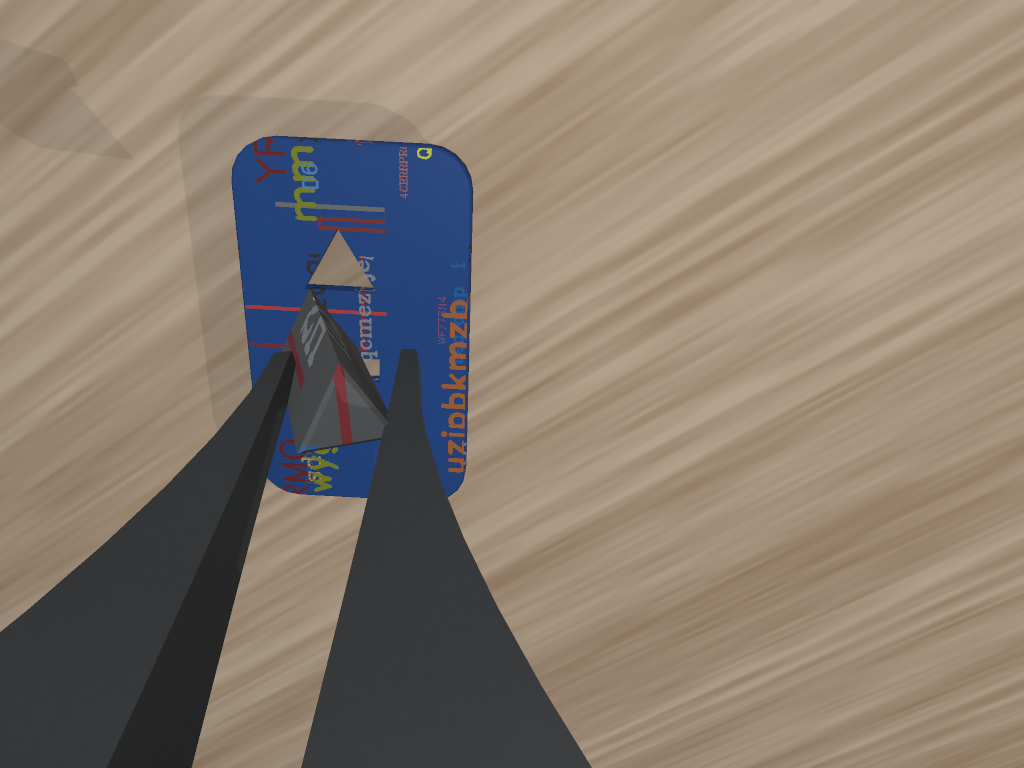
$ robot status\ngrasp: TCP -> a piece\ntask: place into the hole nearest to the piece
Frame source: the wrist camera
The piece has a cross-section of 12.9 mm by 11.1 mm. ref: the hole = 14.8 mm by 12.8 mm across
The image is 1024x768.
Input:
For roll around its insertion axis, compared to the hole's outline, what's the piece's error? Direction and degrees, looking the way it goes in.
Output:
Counterclockwise 4.0°
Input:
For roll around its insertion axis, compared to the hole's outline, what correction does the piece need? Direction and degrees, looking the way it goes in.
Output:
Clockwise 4.0°
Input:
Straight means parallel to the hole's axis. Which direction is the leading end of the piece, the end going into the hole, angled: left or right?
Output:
left
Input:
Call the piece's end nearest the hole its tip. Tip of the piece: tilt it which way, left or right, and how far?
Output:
20.5° to the right
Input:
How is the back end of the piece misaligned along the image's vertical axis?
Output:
Tilted up
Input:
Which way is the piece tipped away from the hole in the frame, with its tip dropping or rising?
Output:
dropping
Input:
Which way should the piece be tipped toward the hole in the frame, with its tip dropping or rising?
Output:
rising
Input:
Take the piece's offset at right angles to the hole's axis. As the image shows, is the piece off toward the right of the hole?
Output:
Yes
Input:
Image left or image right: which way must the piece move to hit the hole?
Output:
Image left
